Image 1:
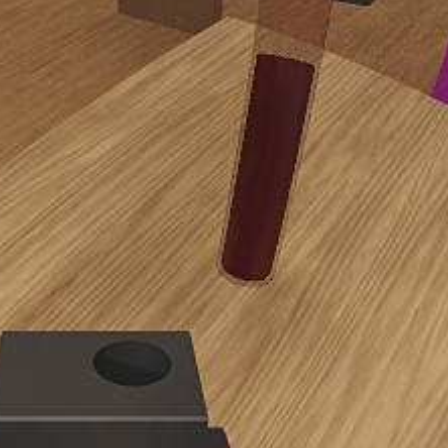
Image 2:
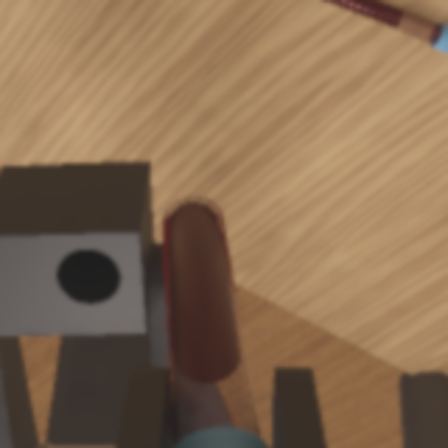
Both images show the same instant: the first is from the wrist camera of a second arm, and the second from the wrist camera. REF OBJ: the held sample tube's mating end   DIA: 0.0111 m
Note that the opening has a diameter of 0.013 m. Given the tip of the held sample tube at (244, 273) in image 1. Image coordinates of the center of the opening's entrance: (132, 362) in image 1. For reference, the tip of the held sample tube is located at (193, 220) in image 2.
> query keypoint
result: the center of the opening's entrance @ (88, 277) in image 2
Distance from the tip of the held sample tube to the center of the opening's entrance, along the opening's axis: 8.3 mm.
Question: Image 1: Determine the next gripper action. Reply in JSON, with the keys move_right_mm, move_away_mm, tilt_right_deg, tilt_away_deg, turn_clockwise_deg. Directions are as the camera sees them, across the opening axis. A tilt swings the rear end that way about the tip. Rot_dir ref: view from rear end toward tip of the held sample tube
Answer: {"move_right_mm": -17.9, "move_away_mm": -20.0, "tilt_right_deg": -4, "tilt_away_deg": 0, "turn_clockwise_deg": 0}
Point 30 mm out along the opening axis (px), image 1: (138, 190)
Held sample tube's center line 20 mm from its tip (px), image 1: (265, 172)
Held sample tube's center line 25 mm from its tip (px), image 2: (201, 298)
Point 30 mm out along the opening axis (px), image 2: (69, 370)
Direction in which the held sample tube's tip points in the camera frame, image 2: [-0.08, -0.62, 0.78]
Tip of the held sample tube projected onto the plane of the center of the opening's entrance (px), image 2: (193, 199)
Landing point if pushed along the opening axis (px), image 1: (238, 312)
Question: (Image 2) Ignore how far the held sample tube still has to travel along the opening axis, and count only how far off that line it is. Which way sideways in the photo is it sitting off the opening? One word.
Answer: right
